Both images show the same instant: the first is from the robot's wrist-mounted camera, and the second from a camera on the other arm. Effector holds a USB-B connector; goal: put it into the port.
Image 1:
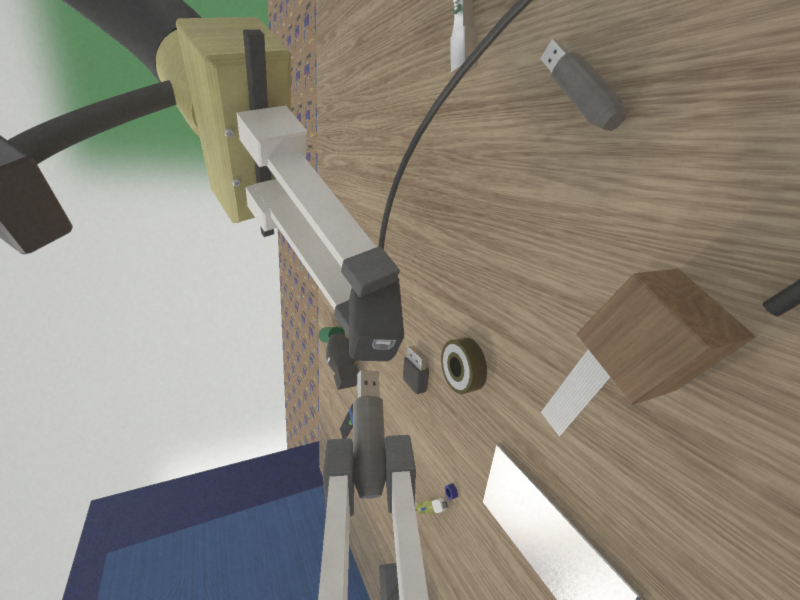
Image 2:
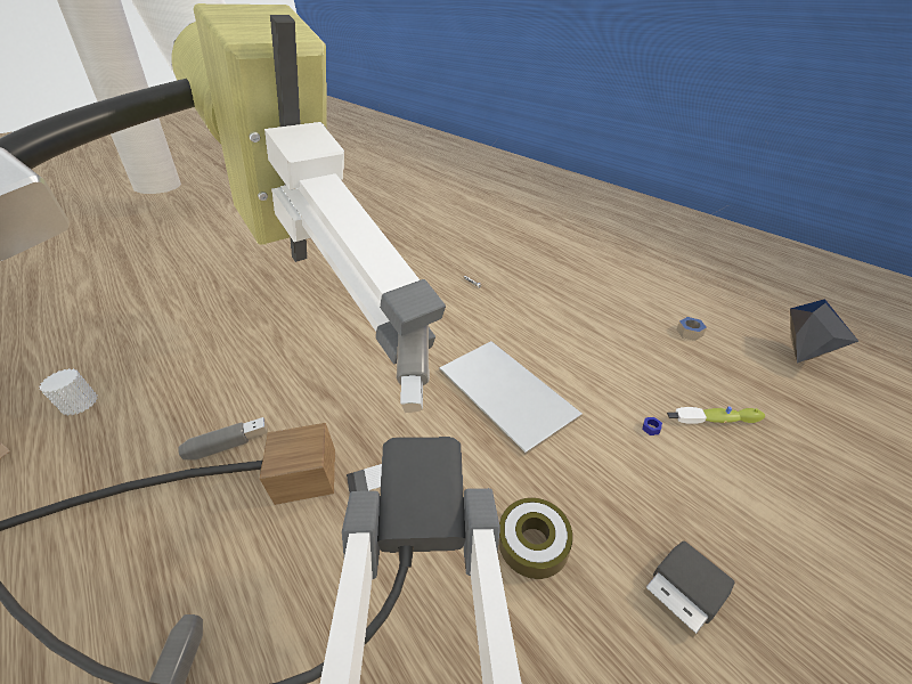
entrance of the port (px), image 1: (383, 344)
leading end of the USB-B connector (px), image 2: (412, 407)
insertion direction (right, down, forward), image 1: [-0.07, -0.83, 0.56]
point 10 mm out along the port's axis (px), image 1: (384, 365)
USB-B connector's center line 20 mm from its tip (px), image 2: (413, 363)

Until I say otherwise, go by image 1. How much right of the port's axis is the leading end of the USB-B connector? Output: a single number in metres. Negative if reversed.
-0.008

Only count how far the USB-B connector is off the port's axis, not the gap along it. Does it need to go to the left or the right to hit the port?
right
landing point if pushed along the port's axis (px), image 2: (411, 441)
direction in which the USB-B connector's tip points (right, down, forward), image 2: [0.04, 0.82, -0.58]
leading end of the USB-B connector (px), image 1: (367, 373)

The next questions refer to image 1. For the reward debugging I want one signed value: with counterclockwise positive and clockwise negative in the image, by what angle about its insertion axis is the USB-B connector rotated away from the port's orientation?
-10°

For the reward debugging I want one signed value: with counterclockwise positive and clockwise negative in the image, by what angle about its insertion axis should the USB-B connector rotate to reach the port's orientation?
10°
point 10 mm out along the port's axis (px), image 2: (408, 424)

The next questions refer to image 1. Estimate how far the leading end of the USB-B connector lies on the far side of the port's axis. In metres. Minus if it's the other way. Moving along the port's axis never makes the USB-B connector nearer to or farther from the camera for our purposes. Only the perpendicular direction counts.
0.000

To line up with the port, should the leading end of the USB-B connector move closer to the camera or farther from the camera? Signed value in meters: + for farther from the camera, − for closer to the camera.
0.000
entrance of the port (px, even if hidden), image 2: (408, 449)
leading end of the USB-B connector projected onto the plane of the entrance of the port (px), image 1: (366, 345)

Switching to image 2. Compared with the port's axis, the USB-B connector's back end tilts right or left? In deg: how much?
0°

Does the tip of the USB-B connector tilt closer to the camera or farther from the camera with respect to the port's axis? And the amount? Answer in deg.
0°
